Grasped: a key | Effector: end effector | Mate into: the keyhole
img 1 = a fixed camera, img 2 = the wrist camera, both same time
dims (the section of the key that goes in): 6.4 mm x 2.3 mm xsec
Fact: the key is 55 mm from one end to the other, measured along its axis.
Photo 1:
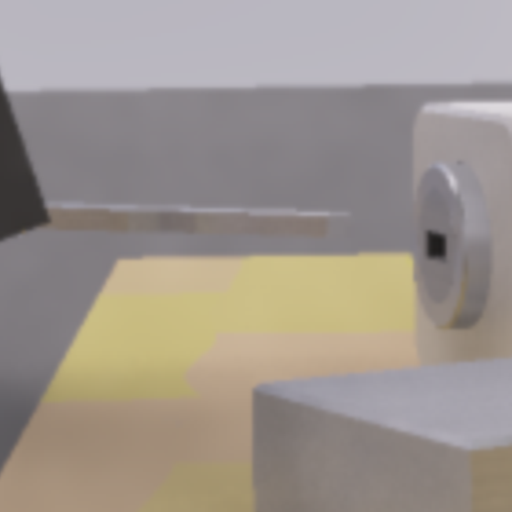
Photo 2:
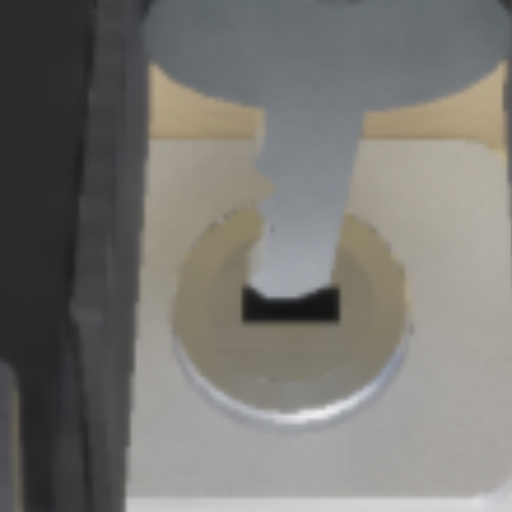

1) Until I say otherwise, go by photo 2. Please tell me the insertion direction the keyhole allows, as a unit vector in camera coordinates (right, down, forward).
[0.00, 0.49, 0.87]

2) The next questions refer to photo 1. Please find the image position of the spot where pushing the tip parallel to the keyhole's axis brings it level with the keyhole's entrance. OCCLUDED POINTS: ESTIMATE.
x=438, y=222

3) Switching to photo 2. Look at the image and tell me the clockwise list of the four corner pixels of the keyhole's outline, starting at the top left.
x=242, y=286, x=338, y=286, x=339, y=323, x=241, y=323

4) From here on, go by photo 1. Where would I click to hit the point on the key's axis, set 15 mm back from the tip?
x=209, y=221

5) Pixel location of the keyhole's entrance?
x=436, y=246

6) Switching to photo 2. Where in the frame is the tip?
x=279, y=283

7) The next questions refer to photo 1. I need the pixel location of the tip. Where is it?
x=349, y=225

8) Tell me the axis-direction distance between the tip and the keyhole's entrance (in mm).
10 mm

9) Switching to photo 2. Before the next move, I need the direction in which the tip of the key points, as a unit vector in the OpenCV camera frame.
[-0.08, 0.43, 0.90]

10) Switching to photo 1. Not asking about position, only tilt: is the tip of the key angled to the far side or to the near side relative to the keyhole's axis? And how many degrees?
Near side, 3.9°

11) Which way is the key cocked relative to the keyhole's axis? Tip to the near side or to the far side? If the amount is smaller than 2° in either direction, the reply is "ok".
Near side

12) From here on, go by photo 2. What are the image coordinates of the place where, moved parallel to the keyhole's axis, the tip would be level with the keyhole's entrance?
x=281, y=338

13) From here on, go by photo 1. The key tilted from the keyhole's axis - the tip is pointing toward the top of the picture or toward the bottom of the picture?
Down

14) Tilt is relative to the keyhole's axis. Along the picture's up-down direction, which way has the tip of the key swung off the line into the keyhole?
Downward

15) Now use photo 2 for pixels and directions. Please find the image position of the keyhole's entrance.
x=290, y=304

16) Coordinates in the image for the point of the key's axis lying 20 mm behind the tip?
x=298, y=175

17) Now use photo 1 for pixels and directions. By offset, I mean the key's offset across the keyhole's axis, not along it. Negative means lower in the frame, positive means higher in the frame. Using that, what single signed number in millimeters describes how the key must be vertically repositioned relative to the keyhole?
-3 mm

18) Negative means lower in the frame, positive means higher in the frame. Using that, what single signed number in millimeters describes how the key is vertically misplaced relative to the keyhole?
+3 mm

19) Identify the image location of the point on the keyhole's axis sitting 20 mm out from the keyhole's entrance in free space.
x=255, y=254

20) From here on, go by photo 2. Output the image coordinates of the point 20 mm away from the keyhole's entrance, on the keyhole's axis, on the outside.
x=287, y=186
